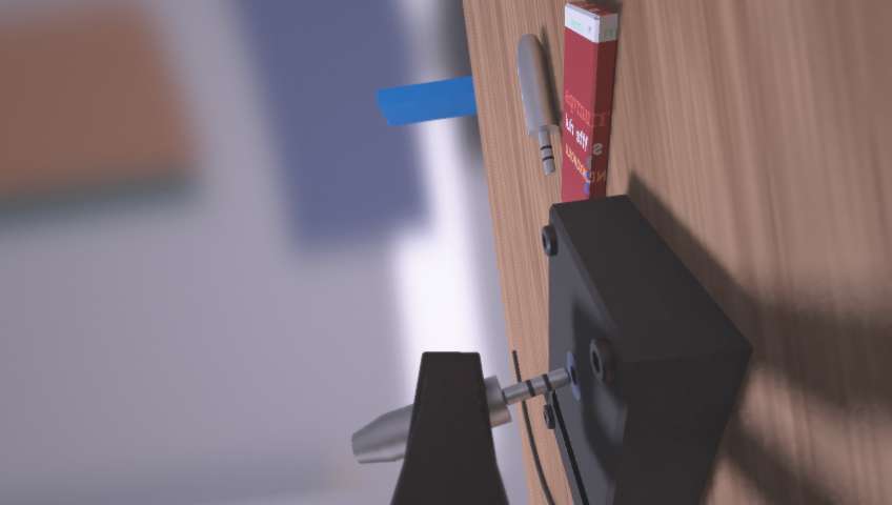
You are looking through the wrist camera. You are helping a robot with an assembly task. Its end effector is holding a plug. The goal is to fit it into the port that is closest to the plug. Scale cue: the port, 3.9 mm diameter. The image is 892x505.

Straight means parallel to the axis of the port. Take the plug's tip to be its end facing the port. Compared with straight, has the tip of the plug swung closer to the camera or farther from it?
closer
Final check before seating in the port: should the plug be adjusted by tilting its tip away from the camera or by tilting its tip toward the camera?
It should be adjusted by tilting its tip 5° away from the camera.
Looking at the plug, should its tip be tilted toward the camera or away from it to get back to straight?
away
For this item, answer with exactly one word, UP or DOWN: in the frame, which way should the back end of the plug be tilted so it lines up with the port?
UP
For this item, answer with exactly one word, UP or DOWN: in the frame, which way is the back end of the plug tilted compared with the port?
DOWN
